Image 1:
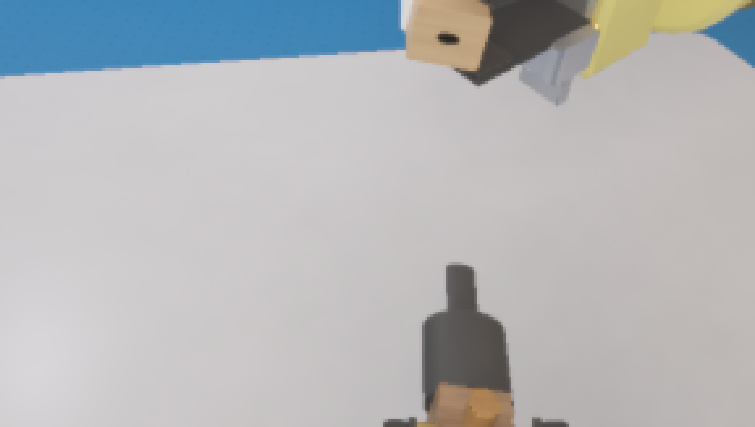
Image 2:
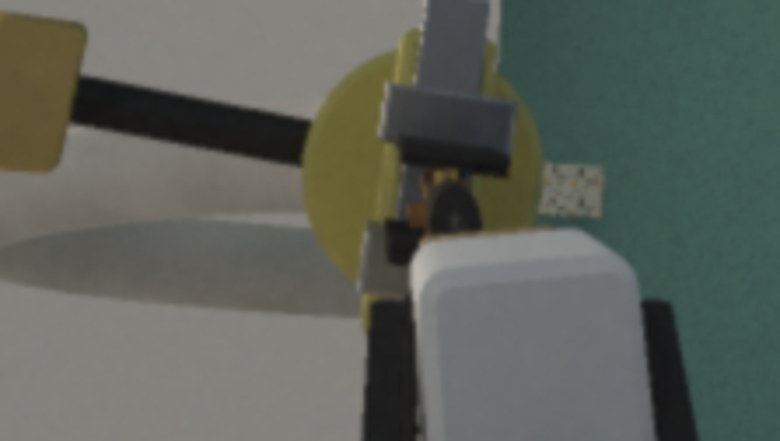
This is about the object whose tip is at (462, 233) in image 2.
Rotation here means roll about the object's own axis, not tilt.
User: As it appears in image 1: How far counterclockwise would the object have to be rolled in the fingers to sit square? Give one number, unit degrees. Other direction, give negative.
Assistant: 12

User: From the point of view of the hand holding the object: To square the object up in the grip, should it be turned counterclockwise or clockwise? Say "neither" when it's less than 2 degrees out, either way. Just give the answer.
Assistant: Counterclockwise

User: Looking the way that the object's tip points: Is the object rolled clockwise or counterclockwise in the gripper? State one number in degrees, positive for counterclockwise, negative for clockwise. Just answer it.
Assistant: -12
